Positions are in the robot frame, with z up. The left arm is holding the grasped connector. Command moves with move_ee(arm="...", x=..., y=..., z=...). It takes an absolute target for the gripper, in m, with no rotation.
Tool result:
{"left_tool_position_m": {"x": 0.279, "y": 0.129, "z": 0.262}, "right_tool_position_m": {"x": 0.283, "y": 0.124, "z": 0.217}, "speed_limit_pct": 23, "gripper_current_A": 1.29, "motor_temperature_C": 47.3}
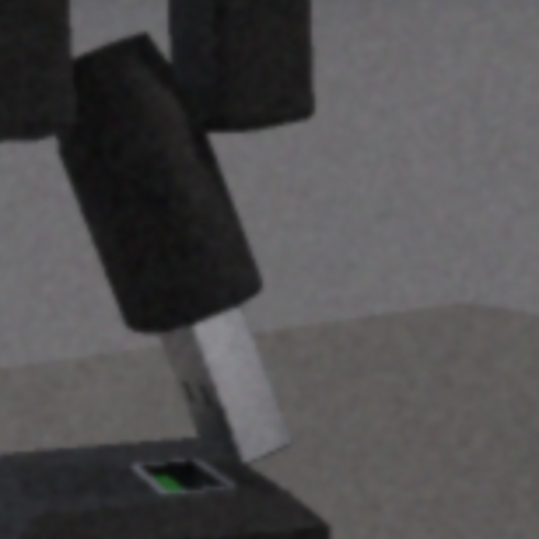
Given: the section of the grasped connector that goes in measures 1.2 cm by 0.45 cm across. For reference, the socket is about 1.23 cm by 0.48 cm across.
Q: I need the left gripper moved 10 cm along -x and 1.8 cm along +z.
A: move_ee(arm="left", x=0.179, y=0.129, z=0.280)
